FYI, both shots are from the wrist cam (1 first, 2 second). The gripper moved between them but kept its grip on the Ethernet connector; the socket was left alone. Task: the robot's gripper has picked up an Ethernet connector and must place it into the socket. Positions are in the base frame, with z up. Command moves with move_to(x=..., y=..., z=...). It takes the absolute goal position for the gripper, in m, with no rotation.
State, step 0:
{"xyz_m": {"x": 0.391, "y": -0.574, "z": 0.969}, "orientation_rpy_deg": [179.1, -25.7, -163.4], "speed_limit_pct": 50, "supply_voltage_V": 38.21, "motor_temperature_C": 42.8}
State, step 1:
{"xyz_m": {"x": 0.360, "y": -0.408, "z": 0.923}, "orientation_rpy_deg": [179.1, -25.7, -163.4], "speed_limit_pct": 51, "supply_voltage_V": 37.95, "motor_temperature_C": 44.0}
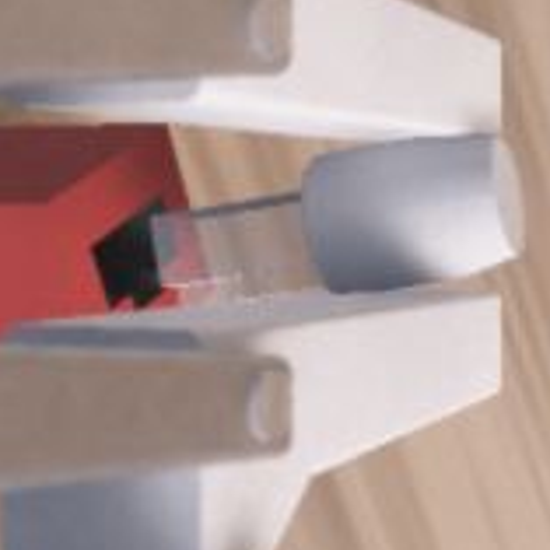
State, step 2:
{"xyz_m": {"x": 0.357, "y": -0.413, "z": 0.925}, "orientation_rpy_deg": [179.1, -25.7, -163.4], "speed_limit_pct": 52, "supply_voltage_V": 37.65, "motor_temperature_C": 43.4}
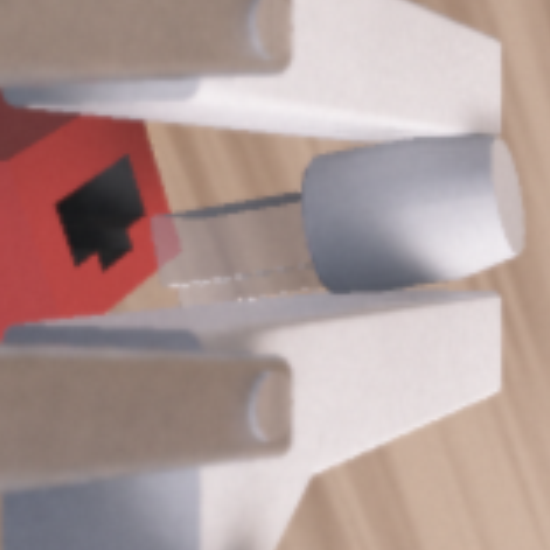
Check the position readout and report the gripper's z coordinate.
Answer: 0.925
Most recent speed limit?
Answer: 52%
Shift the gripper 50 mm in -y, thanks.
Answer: move_to(x=0.357, y=-0.463, z=0.925)
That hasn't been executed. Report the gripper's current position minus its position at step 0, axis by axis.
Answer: {"x": -0.034, "y": 0.161, "z": -0.044}
